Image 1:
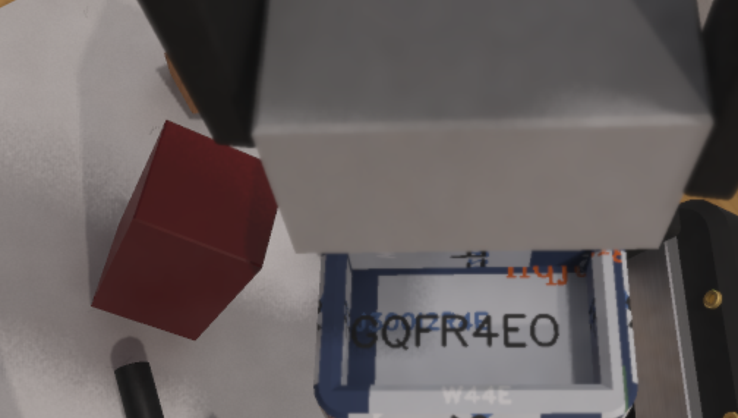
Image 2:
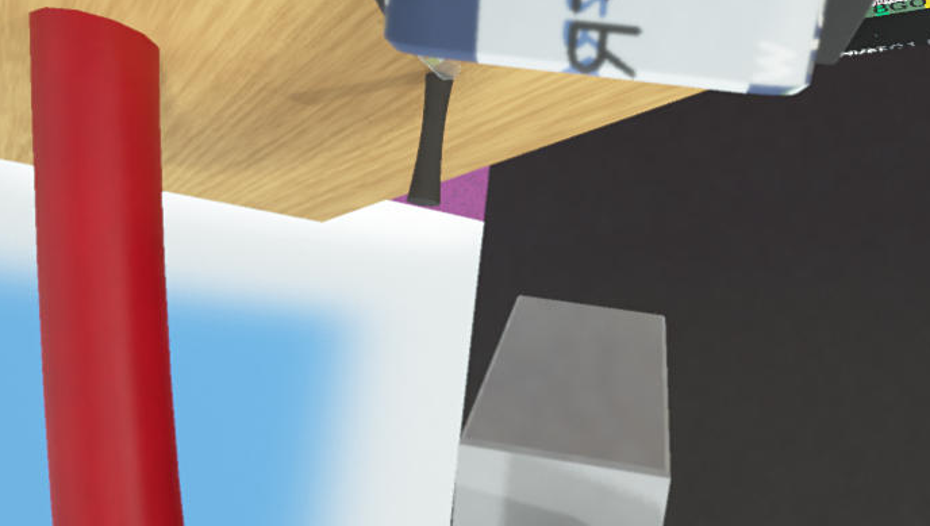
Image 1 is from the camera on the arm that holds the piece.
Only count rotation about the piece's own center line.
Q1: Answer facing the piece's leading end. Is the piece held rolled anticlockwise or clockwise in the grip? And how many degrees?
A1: Clockwise, 9°

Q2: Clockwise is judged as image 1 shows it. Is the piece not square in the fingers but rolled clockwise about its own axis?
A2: No
